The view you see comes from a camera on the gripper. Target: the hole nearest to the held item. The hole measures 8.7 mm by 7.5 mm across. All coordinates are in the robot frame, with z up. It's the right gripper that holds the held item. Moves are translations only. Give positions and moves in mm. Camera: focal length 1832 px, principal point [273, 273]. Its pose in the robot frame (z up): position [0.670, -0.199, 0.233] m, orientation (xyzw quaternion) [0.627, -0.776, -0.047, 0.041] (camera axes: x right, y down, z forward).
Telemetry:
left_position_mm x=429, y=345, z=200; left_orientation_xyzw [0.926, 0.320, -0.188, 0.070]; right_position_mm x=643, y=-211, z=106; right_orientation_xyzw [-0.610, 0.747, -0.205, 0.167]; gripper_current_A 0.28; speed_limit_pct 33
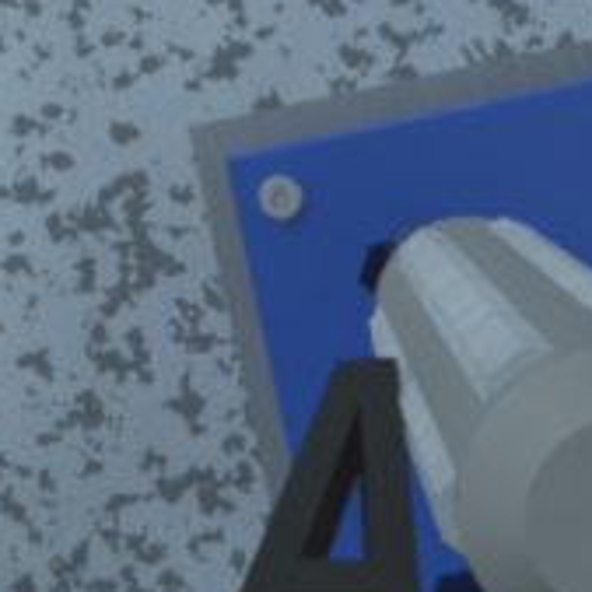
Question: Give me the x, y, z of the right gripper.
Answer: x=643, y=-211, z=106
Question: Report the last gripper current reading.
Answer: 0.28 A
